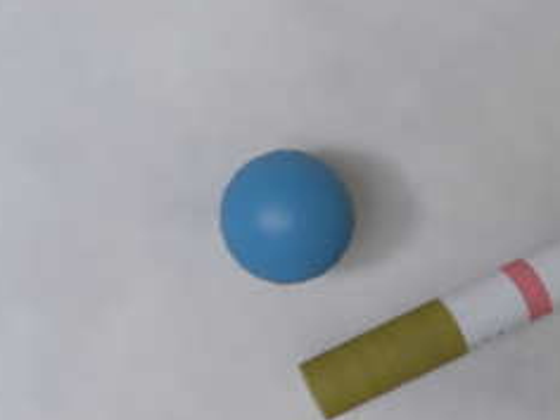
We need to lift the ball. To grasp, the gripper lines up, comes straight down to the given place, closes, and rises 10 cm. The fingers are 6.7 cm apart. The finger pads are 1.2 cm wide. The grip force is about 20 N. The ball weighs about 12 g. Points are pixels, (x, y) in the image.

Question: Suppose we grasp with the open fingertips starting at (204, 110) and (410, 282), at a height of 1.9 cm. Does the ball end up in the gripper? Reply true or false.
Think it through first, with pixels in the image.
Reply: Way in: clear.
The fingers overlap it by 1.5 cm from their tips.
Width at the pads: 3.2 cm
Once gripped, the pads press on it about 15° from head-on.
Weight: about 12 g
Center of mass: (286, 216), 0.7 cm horizontally from the middle of where it's gripped
The pads can hold that.
Answer: true
